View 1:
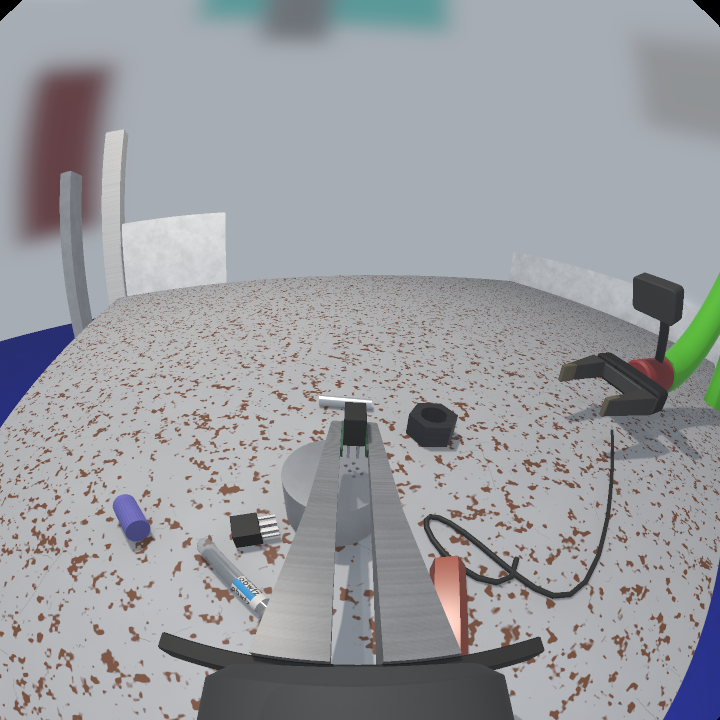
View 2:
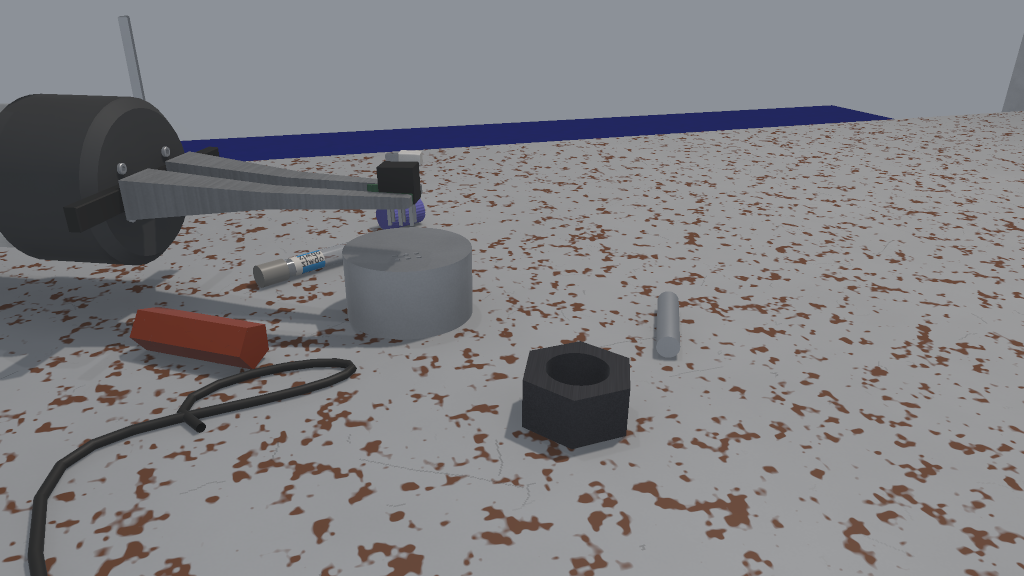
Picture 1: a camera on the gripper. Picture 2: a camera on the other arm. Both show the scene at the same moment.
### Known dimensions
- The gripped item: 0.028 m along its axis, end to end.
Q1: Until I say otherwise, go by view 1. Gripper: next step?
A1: Turn the gripped item 28 deg counterclockwise, as seen from its upper end. Shift the gripped item 1.2 mm right and 1.7 mm away from the camera. Then push it straight in.

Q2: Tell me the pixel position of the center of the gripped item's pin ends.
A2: [352, 451]

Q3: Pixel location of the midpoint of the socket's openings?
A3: [353, 469]

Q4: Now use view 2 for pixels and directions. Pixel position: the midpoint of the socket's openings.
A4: [407, 256]

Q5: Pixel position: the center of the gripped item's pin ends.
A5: [402, 223]

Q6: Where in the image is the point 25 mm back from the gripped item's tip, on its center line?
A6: [398, 169]

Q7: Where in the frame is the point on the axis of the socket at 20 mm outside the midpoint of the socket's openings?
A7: [404, 215]

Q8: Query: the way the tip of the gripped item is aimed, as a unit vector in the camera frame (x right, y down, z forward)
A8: [0.02, 0.92, 0.40]

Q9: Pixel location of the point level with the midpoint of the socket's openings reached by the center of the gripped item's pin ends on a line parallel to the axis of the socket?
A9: [404, 255]

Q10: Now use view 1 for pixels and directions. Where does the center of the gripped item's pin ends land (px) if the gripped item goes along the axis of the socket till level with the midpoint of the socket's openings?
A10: [351, 471]
